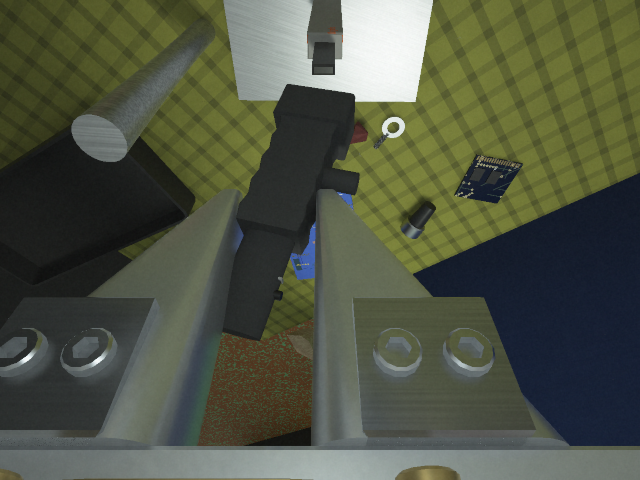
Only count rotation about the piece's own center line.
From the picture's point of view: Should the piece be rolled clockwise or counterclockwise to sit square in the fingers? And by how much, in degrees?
3 degrees clockwise
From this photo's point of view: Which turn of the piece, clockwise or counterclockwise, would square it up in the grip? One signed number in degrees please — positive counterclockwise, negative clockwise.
-3
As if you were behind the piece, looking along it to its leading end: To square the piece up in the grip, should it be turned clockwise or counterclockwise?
Clockwise
